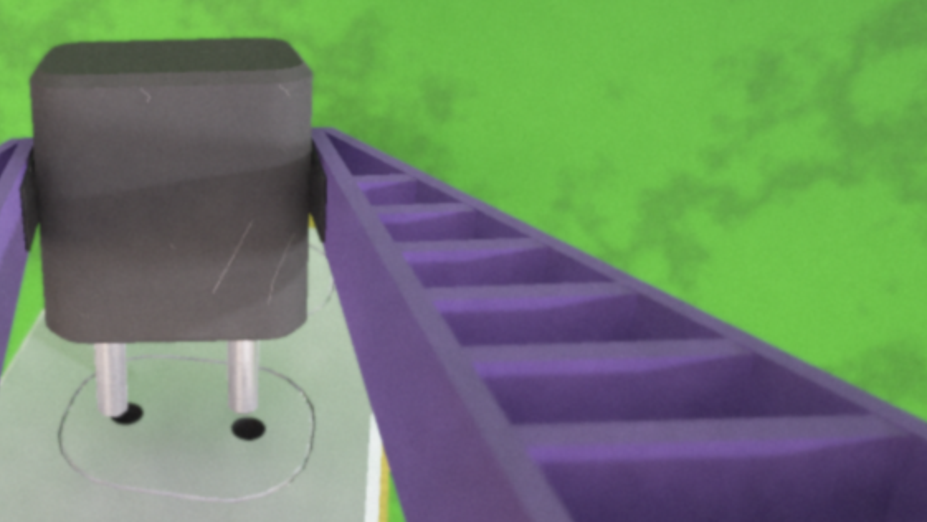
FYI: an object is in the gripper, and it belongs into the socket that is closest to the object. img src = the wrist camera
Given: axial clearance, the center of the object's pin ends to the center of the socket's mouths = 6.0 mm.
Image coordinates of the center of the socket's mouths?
x=186, y=420

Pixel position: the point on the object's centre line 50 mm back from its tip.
x=170, y=72

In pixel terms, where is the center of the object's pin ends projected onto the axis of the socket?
x=185, y=389

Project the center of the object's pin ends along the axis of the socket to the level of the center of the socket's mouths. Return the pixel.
x=179, y=440

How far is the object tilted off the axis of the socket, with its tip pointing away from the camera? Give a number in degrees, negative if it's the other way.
-8.1

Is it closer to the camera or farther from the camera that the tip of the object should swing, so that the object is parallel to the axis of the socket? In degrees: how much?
Farther, 8.1°

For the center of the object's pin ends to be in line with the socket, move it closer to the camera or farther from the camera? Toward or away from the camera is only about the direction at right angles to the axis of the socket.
Farther

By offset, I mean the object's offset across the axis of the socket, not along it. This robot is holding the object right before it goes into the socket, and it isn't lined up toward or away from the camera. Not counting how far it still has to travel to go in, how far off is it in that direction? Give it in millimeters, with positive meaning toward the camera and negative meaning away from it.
+4.3 mm

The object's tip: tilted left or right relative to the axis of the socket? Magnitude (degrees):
Left, 1.7°

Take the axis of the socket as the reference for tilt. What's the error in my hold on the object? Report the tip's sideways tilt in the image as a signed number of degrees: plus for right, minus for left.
-1.7°

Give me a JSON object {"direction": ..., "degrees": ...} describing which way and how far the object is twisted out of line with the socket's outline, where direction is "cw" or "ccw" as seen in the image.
{"direction": "ccw", "degrees": 13.8}

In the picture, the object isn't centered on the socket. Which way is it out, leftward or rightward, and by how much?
Leftward, 1.2 mm

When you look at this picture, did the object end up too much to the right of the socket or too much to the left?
left

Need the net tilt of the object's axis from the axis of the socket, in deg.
8.3°
